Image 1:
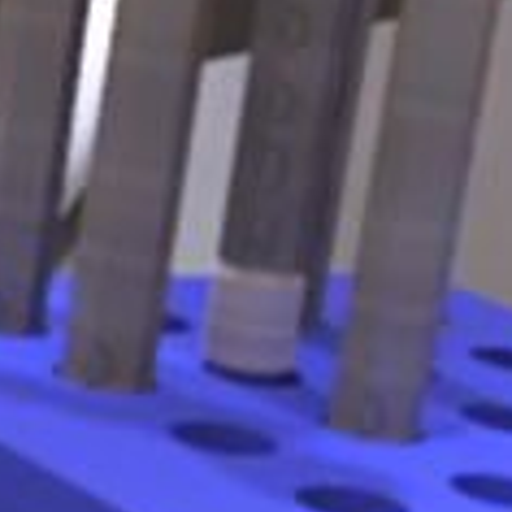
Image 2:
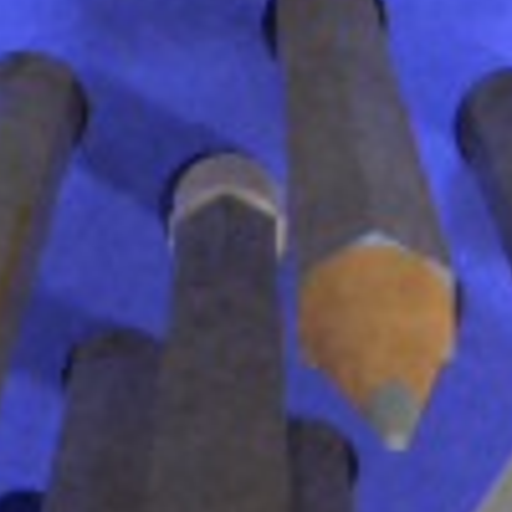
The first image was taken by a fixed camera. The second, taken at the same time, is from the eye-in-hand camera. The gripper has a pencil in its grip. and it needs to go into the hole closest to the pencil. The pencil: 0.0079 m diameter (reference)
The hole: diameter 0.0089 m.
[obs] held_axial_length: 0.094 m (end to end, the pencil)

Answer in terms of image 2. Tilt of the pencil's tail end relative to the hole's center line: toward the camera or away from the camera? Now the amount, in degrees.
0 deg
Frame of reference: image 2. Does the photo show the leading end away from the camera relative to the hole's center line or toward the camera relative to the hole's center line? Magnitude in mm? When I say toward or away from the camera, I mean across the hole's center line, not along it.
Toward, 1 mm
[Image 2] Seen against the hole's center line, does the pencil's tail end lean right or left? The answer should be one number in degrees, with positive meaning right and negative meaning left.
0
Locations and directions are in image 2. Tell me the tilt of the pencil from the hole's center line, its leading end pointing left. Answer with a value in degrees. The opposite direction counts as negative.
0
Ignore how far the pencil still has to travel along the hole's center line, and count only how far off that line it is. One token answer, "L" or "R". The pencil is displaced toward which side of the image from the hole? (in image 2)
R
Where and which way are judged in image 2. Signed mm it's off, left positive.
-1 mm
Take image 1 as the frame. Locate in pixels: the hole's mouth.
(253, 371)
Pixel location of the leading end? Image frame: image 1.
(243, 369)
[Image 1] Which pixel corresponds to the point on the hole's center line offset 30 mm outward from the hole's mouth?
(312, 26)
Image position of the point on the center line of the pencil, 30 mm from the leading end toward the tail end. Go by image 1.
(302, 23)
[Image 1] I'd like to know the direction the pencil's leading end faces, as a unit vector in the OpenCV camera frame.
[-0.17, 0.95, 0.26]
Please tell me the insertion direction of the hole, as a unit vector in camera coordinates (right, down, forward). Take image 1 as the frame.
[-0.17, 0.95, 0.26]
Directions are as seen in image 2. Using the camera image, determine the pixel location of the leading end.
(228, 201)
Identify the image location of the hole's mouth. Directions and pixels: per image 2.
(218, 207)
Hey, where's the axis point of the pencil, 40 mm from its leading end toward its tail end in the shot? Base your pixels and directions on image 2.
(221, 447)
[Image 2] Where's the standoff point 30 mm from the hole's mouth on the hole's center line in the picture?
(211, 377)
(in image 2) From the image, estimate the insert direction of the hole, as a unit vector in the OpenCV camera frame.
[0.03, -0.33, 0.94]
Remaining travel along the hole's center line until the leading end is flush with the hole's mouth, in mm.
0 mm
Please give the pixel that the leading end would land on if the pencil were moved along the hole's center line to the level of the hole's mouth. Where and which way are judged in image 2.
(228, 200)
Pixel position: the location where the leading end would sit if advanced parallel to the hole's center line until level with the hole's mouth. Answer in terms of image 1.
(243, 371)
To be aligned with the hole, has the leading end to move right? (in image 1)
Yes
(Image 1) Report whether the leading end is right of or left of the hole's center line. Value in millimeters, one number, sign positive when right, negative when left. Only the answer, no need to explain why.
-1
